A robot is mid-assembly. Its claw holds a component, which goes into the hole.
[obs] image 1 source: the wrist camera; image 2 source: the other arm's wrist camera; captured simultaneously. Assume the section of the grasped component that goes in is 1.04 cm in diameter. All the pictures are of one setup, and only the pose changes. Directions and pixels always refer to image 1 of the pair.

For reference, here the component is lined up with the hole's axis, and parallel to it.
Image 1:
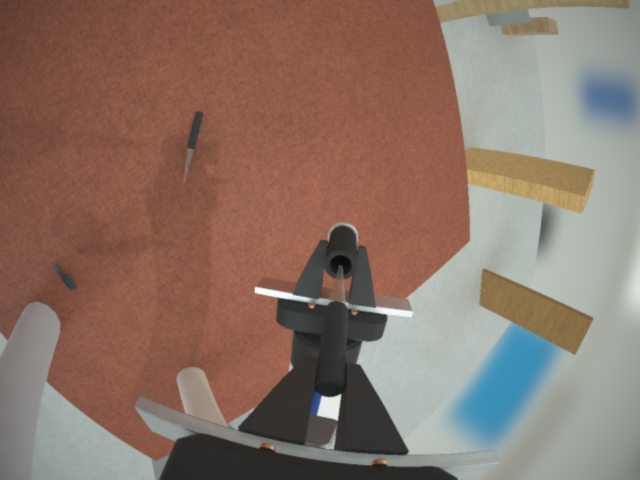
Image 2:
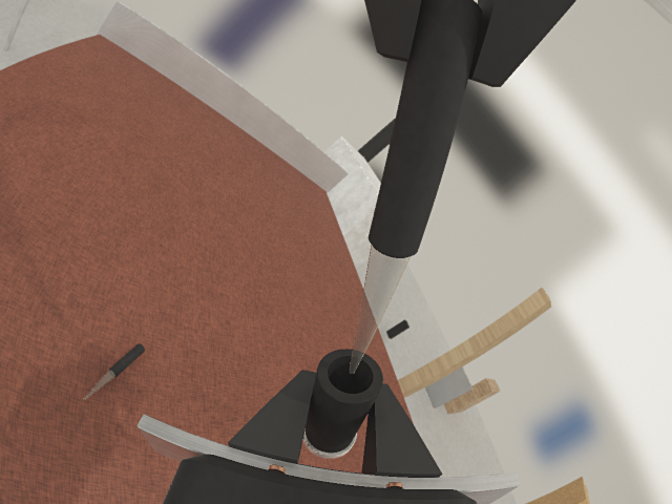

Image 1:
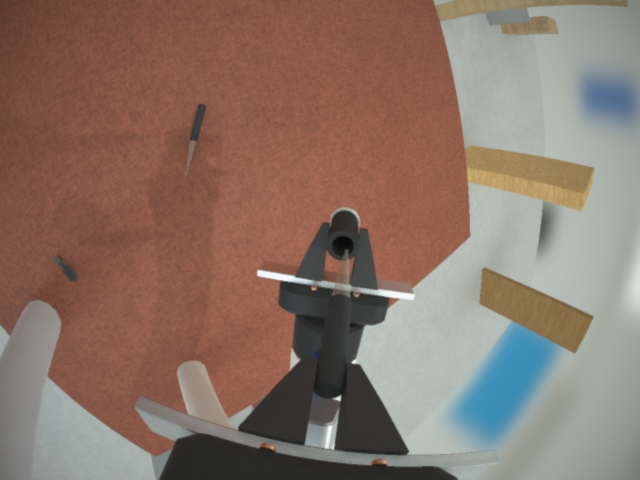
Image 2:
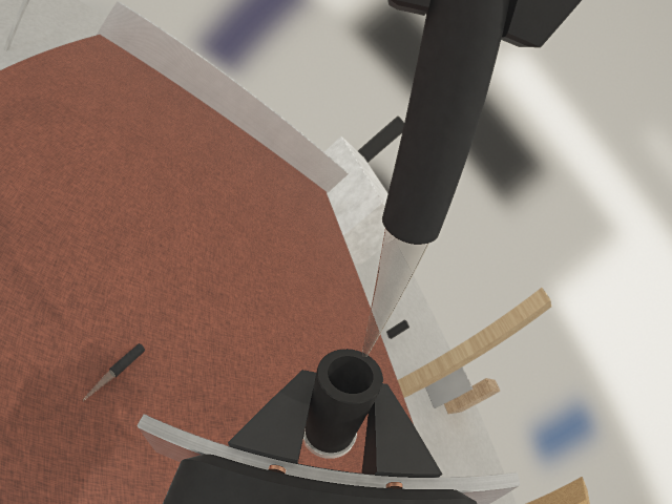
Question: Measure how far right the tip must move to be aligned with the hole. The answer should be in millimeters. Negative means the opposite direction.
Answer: -2.7
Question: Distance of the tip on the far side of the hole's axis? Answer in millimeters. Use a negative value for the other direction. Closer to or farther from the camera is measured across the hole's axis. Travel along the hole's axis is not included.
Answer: -1.3
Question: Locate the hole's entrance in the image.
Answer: (342,246)
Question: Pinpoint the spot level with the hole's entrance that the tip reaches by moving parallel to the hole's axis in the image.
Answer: (346,244)
